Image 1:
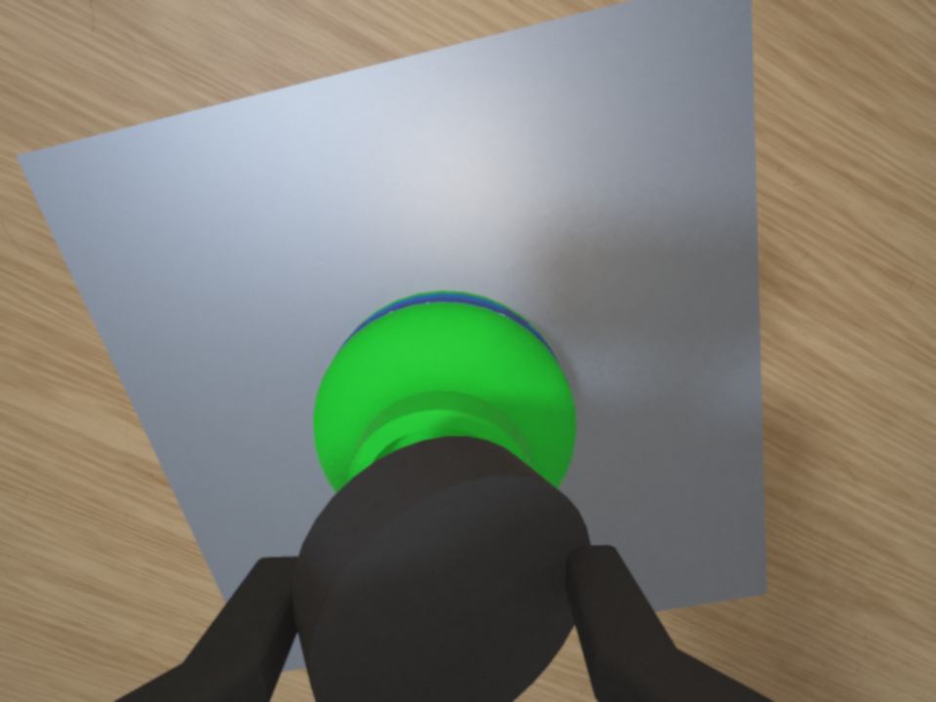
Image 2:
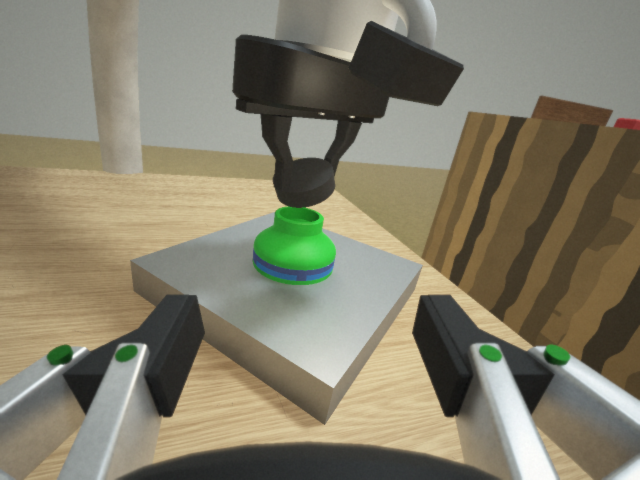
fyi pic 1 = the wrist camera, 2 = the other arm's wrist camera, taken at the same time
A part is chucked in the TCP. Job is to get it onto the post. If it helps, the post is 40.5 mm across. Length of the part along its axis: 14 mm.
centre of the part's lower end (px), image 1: [430, 559]
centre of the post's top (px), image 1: [440, 497]
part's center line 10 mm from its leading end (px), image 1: [456, 598]
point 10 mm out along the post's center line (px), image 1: [438, 527]
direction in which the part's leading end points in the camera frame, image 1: [-0.44, -0.27, 0.86]
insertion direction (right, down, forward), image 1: [0.01, -0.33, 0.94]
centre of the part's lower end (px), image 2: [305, 189]
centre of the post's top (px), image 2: [299, 214]
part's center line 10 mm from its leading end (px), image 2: [303, 178]
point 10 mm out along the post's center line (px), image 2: [301, 202]
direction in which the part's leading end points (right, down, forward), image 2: [0.18, 0.71, 0.69]
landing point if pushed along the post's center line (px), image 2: [302, 215]
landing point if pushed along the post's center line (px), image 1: [436, 487]
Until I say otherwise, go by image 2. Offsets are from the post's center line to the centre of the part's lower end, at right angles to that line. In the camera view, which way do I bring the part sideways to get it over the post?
To the left
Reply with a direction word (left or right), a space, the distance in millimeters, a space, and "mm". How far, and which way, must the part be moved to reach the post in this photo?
left 2 mm
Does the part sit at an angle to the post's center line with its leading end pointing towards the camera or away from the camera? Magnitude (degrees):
away, 21°
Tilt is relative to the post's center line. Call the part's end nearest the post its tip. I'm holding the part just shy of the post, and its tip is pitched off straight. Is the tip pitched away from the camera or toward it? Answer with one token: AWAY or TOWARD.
AWAY
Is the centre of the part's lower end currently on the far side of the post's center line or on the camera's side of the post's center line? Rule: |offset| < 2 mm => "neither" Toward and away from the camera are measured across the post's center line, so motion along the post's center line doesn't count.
neither
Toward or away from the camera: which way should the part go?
Away from the camera
